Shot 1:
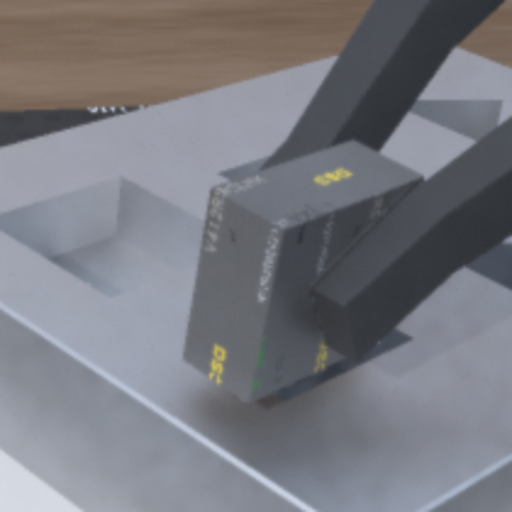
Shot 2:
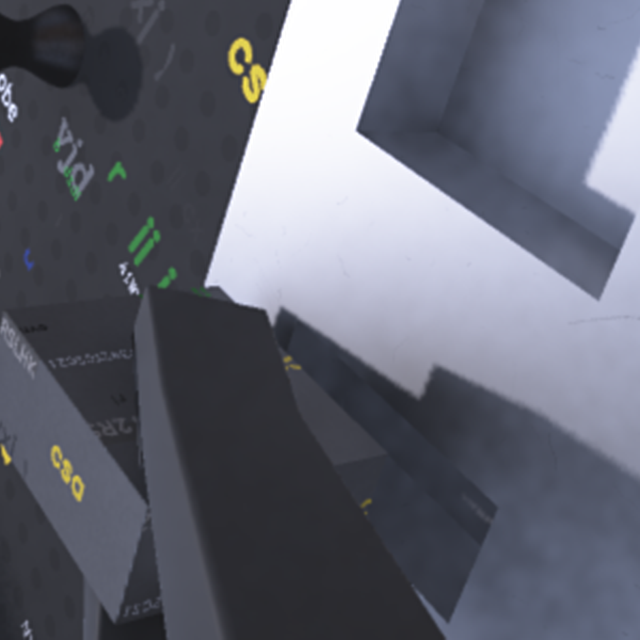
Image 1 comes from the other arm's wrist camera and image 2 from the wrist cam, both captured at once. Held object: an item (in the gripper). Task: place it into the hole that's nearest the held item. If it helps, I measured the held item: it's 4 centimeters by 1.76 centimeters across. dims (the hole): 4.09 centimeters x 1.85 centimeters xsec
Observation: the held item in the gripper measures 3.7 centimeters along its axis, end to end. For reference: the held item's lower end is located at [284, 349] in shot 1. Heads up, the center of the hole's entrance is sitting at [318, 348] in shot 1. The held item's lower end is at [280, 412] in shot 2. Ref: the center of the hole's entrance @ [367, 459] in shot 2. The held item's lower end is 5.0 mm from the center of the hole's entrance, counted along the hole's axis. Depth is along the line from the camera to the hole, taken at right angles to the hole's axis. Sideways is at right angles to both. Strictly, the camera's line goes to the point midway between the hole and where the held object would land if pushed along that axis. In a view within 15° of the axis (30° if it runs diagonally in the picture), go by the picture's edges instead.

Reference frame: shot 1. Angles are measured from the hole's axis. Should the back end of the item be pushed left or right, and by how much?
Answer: Left, 2°
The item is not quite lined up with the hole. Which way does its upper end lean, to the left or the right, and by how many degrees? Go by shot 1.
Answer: To the right, 2°
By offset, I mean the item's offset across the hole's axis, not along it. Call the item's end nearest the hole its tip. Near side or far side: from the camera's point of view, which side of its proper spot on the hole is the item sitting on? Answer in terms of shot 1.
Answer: Near side
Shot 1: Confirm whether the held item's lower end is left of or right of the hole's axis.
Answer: Left
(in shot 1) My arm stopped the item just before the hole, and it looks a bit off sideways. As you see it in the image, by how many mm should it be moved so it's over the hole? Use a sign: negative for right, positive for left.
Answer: -6.5 mm
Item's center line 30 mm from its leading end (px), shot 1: [313, 215]
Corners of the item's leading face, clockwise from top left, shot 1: [182, 359], [317, 301], [382, 340], [248, 404]
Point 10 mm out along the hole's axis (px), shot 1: [326, 306]
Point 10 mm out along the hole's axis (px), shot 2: [312, 469]
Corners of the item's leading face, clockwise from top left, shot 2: [218, 285], [388, 453], [350, 560], [192, 380]
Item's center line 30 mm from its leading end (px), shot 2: [101, 446]
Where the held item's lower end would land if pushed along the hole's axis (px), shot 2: [306, 408]
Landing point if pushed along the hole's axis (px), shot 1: [281, 371]
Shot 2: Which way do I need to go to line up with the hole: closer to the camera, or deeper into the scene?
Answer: Closer to the camera.
